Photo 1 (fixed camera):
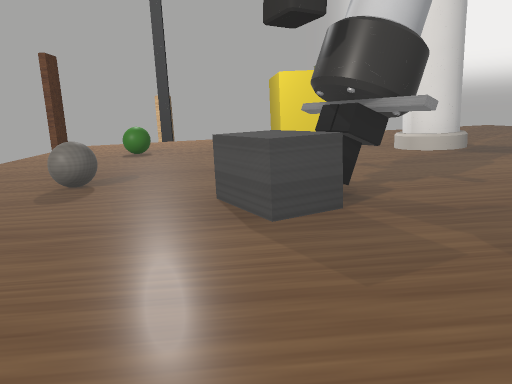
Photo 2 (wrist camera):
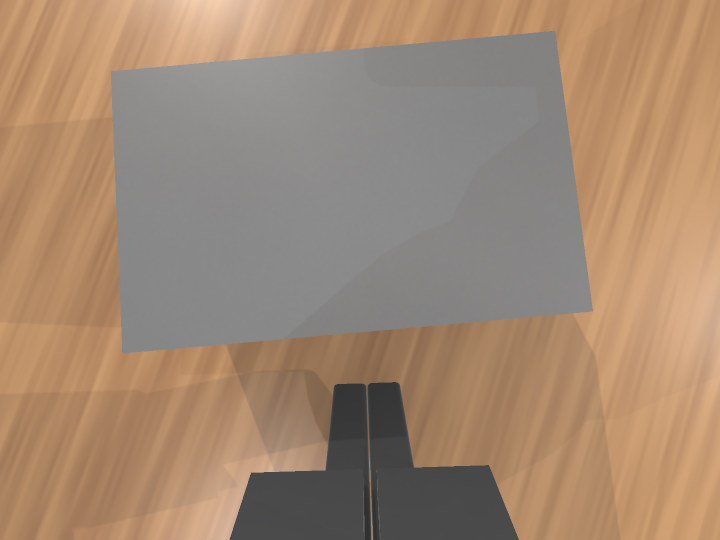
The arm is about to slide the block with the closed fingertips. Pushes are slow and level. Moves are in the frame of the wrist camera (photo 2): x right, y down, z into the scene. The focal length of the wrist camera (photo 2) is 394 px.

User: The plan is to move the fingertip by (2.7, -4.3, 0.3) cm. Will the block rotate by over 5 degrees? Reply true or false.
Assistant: true
